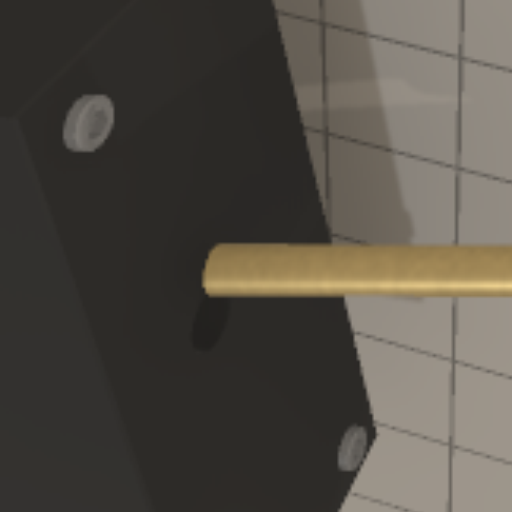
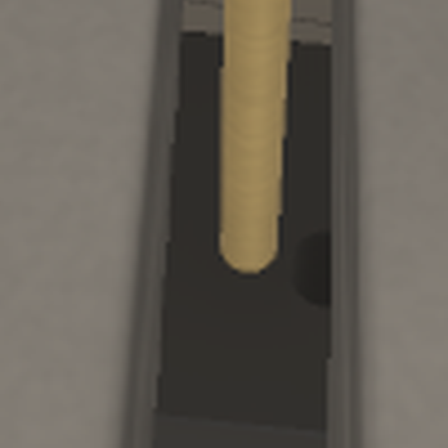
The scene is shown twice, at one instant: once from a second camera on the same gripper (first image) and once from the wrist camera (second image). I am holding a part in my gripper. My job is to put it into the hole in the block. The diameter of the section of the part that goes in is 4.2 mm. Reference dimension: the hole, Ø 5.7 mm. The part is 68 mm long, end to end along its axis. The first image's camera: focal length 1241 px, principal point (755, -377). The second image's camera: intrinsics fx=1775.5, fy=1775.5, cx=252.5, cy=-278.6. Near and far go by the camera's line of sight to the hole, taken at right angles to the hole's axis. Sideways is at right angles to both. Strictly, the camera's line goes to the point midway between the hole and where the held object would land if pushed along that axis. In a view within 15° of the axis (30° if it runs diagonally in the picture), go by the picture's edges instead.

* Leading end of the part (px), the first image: (215, 269)
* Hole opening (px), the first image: (211, 318)
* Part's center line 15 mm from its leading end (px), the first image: (373, 270)
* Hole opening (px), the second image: (326, 268)
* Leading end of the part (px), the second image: (248, 245)
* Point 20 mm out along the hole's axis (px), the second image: (341, 159)
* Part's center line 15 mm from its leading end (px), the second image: (252, 134)
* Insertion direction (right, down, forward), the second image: [-0.01, 0.60, 0.80]
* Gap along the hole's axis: 1 mm
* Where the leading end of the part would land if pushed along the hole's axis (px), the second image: (248, 252)
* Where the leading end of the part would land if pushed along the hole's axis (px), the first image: (201, 267)
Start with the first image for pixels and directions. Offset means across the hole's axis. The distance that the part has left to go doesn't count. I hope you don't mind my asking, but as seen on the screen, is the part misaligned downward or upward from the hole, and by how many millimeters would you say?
Upward, 4 mm
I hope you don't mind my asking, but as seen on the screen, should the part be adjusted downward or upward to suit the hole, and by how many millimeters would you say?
Downward, 4 mm
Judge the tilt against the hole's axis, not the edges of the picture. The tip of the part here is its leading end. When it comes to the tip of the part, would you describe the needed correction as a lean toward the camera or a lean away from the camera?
Away
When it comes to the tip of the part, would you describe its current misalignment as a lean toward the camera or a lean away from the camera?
Toward
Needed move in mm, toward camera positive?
-4 mm
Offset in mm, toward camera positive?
4 mm
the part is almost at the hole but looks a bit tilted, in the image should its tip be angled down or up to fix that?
its tip should be angled up.
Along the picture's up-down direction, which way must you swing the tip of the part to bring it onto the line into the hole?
Upward
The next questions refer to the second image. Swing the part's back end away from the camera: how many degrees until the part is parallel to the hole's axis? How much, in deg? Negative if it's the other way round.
-9
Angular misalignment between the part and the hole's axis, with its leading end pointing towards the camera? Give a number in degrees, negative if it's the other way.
+9
